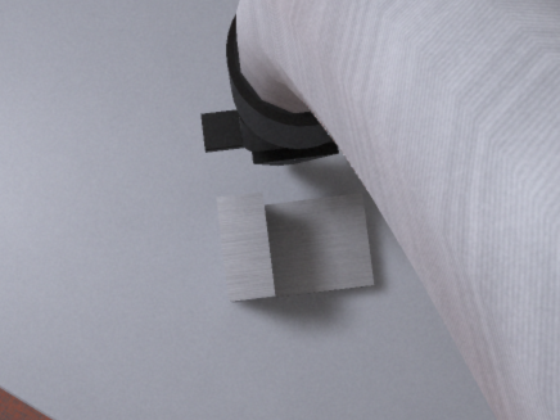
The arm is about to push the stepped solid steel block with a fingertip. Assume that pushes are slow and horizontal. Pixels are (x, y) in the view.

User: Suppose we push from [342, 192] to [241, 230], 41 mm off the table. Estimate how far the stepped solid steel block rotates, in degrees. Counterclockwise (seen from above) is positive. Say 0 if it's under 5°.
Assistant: 22
